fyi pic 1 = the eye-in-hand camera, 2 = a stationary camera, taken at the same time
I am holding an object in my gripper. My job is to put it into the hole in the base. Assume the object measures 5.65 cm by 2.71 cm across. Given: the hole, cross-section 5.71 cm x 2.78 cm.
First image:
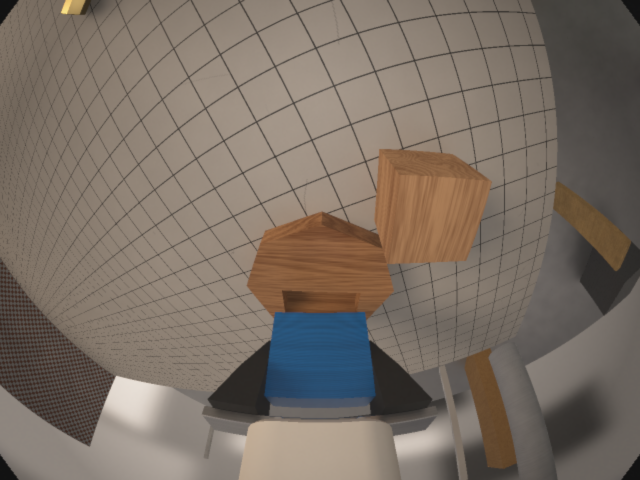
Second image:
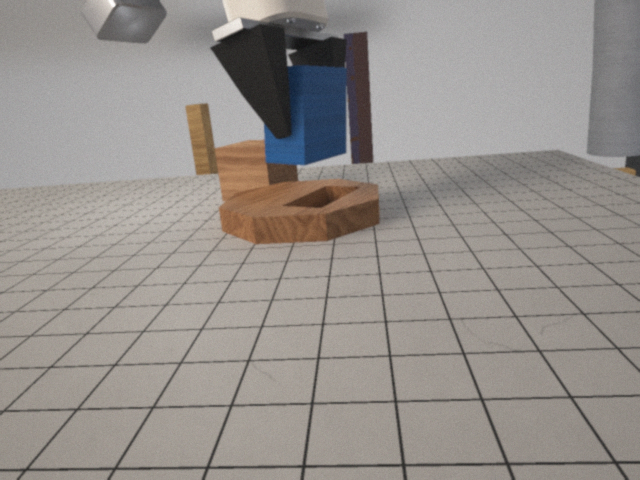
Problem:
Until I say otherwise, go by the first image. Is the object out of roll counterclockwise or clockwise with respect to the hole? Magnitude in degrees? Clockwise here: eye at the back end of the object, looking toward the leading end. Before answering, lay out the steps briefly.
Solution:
Across its leading end, its midline runs from (277, 322) to (362, 322)
Matched to the hole, that would run from (277, 322) to (362, 323)
So it's rolled about 1° counterclockwise
Final answer: 1° counterclockwise
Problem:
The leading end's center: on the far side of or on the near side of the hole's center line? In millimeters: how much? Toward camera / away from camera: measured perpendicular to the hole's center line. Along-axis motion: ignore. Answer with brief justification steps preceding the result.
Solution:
The first image: leading end at (319, 323), hole at (320, 304)
The second image: leading end at (308, 157), hole at (323, 195)
Let g be the gap along the axis, d the offset away from the first image's camera, and s the offset to the right in the first image
s ≈ 0.0 mm
In the first image it looks 13.3 mm out along the axis: 0.78 g + 0.63 d = 13.3
In the second image it looks 25.0 mm out along the axis: 0.98 g - 0.11 d + 0.19 s = 25.0
Solving: g = 24.5 mm, d = -9.2 mm
Final answer: 9.2 mm to the near side
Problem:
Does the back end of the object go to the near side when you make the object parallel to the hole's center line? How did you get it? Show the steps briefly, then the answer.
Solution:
Leading end at (319, 323)
50 mm back along its center line: (319, 396)
If it were straight, that would be at (316, 395)
The difference has a component of 1.5 px to the far side
At about 0.5 px/mm, that's 1.5 / 0.5 = 3.0 mm
Its back end leans asin(3.0 / 50) = 3° that way, so its leading end points to the near side
Final answer: Yes
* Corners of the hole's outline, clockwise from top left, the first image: (281, 290), (360, 292), (355, 315), (285, 313)
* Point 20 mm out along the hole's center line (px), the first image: (319, 325)
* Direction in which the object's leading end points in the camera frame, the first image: [0.00, -0.63, 0.78]
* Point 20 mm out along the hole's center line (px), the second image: (321, 164)
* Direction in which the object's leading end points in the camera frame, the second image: [0.01, 0.95, 0.31]
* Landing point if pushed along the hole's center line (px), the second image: (311, 195)
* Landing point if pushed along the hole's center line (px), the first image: (321, 296)
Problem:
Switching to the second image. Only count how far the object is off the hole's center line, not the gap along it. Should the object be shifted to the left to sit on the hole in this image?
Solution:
No
